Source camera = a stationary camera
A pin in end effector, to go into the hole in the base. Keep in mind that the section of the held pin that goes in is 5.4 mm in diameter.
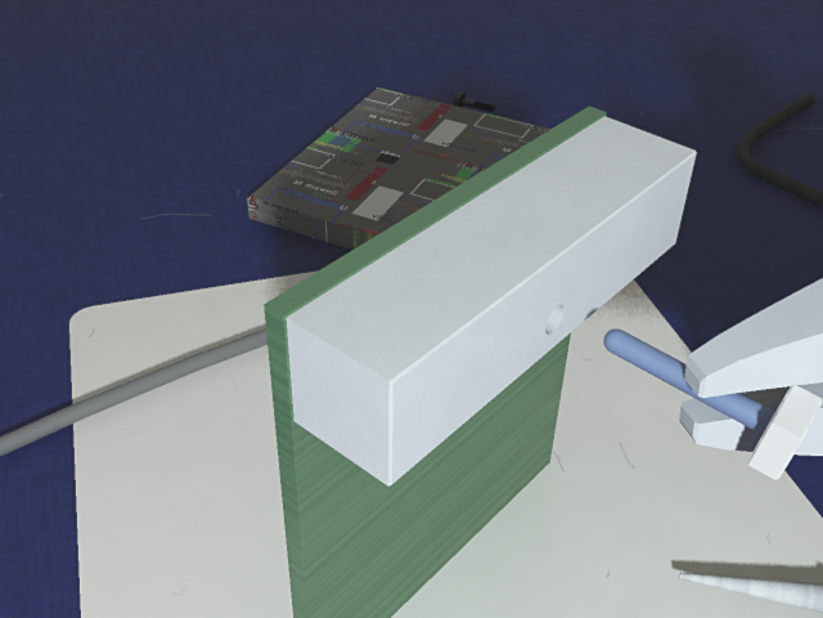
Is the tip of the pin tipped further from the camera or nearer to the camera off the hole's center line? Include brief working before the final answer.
If it were straight, the pin would be seen about 70° from end-on
It's seen about 79° from end-on
Its rear end leans 79 - 70 = 9° further from the camera, so its tip points nearer to the camera
=> Nearer
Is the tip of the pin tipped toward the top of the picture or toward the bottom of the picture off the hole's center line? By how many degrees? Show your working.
Tip at (605, 335)
30 mm back along its center line: (733, 404)
If it were straight, that would be at (732, 400)
The difference has a component of 3.3 px toward the bottom of the picture
At about 4.92 px/mm, that's 3.3 / 4.92 = 0.7 mm
Its rear end leans asin(0.7 / 30) = 1° that way, so its tip points toward the top of the picture
=> Up, 1°
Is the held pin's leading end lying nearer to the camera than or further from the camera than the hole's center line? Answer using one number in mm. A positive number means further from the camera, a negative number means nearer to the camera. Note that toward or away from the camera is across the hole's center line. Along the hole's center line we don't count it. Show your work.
Tip at (605, 335), hole at (554, 319)
Gap along the axis ≈ 11.3 mm
Pushed straight in, it lands at (562, 313)
Its miss has a component of 3.7 px further from the camera
Scale that way ≈ 1.73 px/mm
Offset = 3.7 / 1.73 = 2.1 mm
=> 2.1
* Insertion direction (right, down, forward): [-0.76, -0.42, 0.50]
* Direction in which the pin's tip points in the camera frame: [-0.81, -0.46, 0.36]
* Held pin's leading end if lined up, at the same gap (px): (598, 342)
